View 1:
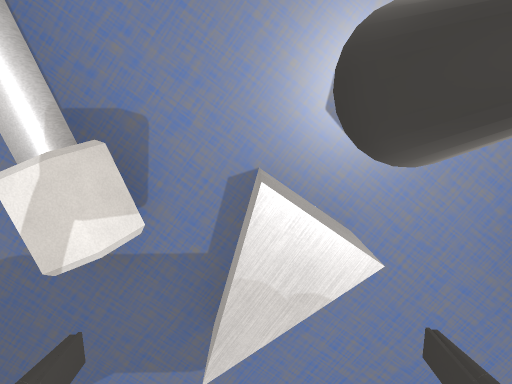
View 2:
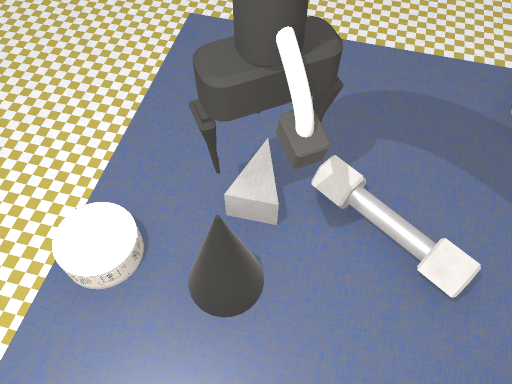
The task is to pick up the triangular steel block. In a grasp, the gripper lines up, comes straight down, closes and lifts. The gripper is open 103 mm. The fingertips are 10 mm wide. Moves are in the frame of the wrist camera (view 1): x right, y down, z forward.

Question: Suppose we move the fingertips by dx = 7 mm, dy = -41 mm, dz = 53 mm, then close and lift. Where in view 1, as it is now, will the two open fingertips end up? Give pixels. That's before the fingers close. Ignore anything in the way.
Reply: (160, 204) and (381, 202)

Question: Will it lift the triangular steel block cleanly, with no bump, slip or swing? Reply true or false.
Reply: false

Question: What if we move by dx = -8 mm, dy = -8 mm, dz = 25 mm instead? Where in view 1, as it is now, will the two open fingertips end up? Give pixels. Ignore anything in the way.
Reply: (97, 293) and (367, 290)

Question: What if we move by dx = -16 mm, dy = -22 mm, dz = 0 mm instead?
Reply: (33, 275) and (372, 271)

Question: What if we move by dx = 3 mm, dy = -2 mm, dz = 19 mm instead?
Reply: (121, 316) and (406, 312)

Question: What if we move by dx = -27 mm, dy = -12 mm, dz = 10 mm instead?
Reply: (16, 295) and (326, 291)

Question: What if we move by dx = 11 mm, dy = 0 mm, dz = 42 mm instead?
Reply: (161, 300) and (400, 297)

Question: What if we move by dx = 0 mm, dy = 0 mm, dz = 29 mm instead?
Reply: (123, 311) and (385, 308)
